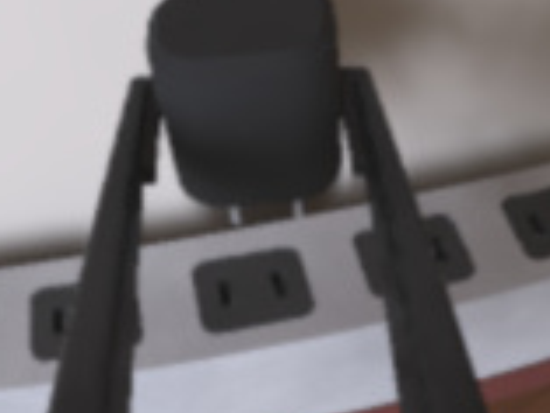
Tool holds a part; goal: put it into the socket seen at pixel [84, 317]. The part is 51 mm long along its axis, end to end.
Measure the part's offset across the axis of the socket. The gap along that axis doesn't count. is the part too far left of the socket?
no
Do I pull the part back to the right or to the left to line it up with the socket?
left
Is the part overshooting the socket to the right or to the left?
right
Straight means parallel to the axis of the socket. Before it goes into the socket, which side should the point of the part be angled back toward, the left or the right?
It should be angled back toward the left.
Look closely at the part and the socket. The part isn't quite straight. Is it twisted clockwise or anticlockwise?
clockwise
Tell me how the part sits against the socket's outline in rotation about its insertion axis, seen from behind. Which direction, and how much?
Clockwise, 9 degrees
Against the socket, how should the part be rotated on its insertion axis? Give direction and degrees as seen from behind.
Anticlockwise 9°
